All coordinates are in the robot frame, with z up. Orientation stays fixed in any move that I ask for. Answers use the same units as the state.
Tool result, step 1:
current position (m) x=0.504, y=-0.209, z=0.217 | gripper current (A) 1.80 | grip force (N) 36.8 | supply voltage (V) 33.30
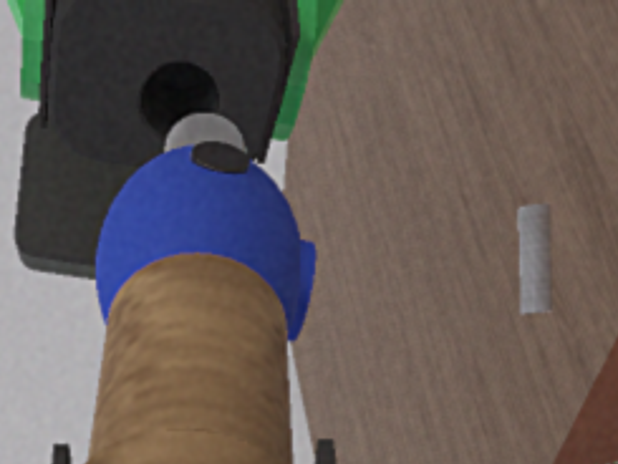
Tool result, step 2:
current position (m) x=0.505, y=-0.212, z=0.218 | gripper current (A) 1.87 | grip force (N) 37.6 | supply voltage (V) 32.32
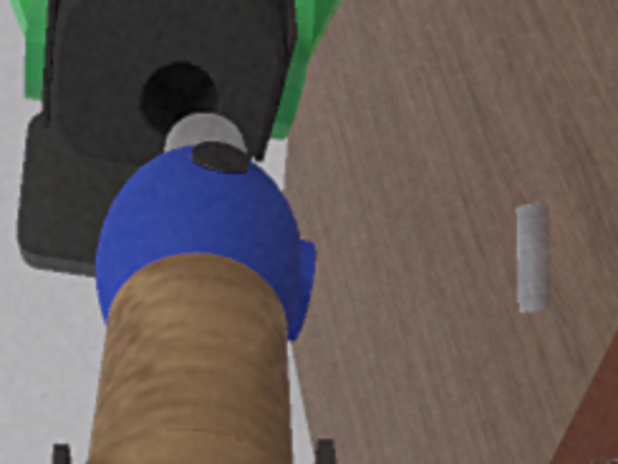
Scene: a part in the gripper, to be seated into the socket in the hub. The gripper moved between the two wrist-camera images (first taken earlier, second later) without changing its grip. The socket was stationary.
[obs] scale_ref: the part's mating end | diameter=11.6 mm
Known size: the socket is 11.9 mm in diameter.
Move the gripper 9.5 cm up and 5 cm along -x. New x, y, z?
x=0.455, y=-0.212, z=0.313
